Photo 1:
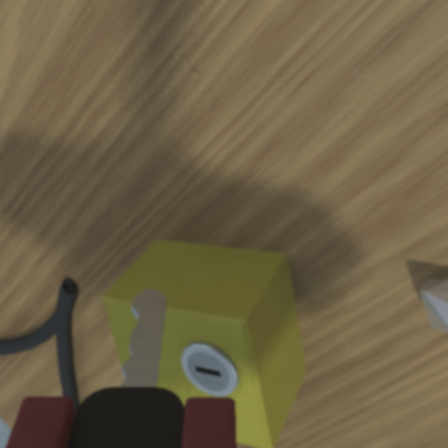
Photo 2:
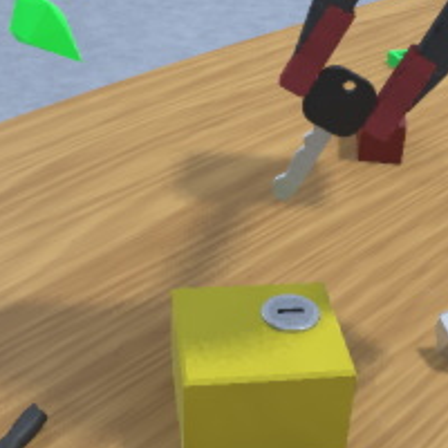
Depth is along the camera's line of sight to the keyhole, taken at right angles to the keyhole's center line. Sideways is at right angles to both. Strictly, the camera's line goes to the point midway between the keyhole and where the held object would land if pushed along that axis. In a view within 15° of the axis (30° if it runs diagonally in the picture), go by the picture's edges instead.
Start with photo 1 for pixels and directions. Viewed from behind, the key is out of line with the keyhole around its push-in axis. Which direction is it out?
Clockwise

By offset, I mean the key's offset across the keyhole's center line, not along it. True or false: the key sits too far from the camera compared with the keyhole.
False

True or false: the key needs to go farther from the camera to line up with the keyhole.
True

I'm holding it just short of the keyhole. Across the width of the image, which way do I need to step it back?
To the right.

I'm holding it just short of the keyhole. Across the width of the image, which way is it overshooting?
To the left.

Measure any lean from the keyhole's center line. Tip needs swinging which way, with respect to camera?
Toward the camera.

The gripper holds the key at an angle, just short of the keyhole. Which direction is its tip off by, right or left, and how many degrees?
Left, 22 degrees

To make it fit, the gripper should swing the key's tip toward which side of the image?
Right
